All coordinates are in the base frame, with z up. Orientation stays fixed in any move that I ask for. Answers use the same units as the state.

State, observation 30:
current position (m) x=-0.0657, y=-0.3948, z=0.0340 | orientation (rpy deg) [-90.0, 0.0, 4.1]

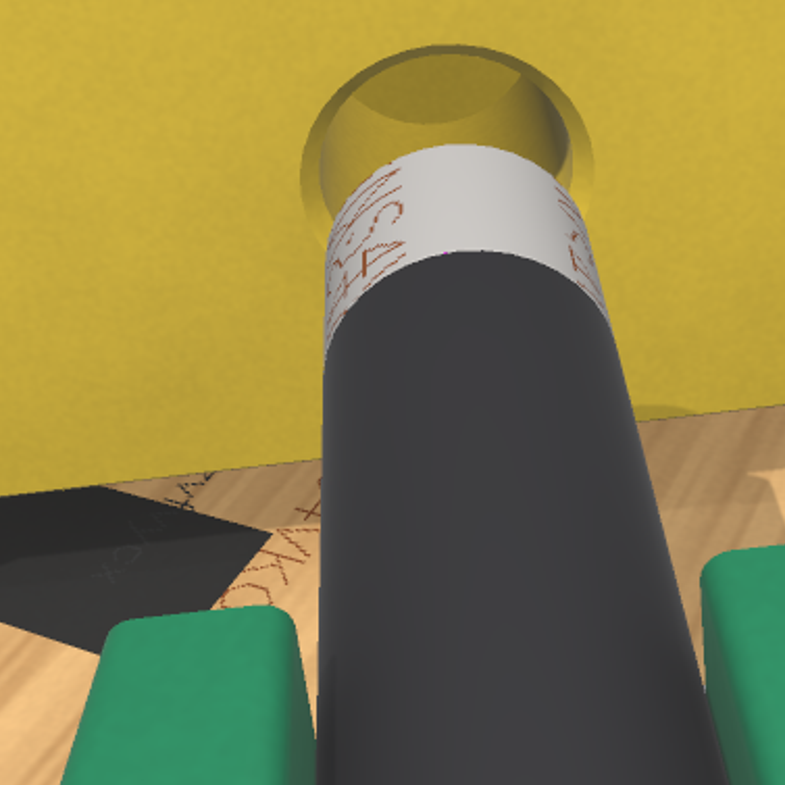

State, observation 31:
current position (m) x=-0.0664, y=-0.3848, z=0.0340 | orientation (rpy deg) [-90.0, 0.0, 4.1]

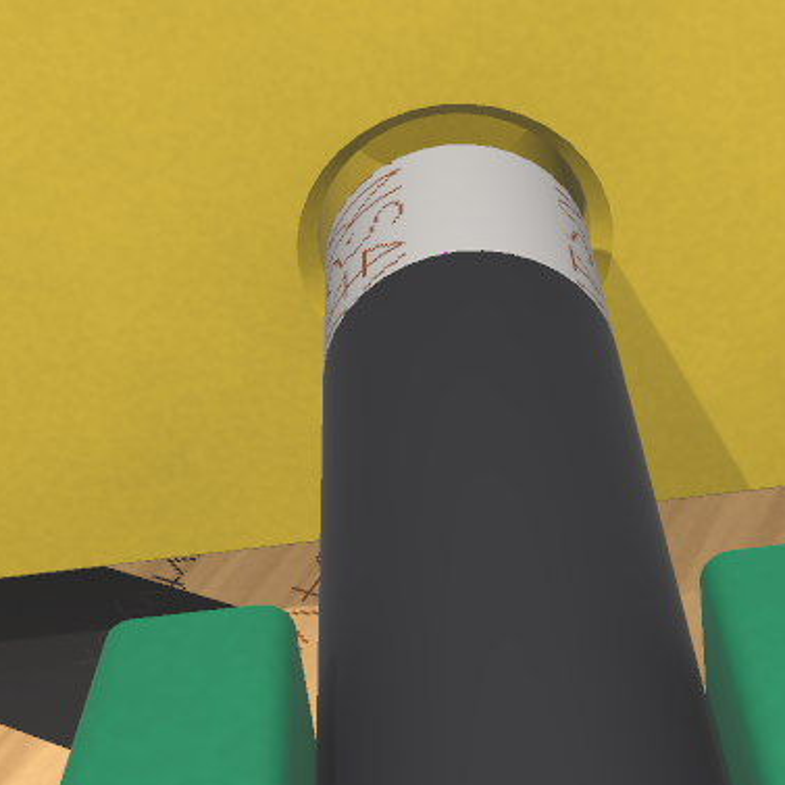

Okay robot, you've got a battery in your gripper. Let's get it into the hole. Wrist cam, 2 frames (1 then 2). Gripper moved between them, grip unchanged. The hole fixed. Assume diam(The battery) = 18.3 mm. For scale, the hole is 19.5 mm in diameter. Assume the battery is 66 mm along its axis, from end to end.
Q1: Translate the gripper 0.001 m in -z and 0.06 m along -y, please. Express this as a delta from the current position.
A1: x=0.0000, y=-0.0600, z=-0.0010
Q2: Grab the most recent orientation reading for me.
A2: [-90.0, 0.0, 4.1]
